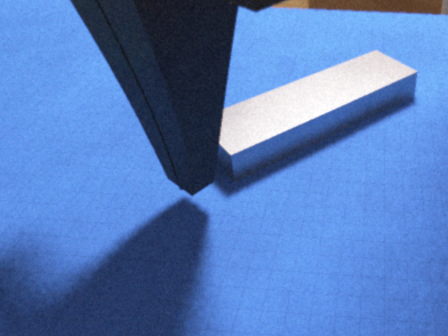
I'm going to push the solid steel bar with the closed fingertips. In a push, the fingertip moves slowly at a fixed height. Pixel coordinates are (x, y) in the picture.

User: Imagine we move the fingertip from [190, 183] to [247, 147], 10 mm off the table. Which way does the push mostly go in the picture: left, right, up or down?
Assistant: right

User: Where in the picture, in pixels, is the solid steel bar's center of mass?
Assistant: [316, 106]

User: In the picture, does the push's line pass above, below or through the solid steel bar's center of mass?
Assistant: Through it

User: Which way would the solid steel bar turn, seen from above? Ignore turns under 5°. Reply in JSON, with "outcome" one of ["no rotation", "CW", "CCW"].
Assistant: {"outcome": "no rotation"}
